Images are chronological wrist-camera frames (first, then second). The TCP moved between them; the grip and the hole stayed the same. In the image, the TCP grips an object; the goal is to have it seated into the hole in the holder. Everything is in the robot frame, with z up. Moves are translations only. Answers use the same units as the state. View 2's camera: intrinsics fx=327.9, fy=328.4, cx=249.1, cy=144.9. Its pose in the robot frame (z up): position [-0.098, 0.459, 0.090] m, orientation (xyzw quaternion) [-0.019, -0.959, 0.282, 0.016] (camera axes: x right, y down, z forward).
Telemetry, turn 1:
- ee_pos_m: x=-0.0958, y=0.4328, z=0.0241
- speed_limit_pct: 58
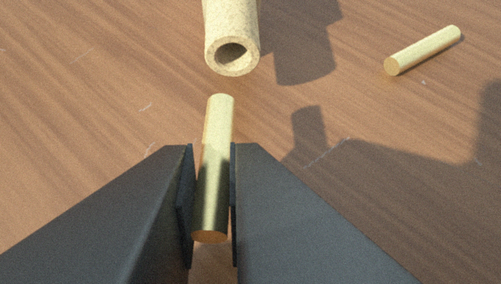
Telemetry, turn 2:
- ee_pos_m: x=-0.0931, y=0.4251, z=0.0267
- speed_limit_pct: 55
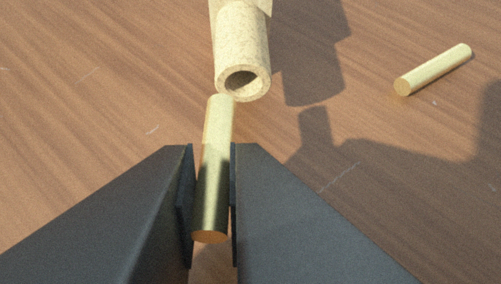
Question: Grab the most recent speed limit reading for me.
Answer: 55%
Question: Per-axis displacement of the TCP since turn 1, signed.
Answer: x=0.0027, y=-0.0077, z=0.0026
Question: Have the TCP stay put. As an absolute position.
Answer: x=-0.0931, y=0.4251, z=0.0267
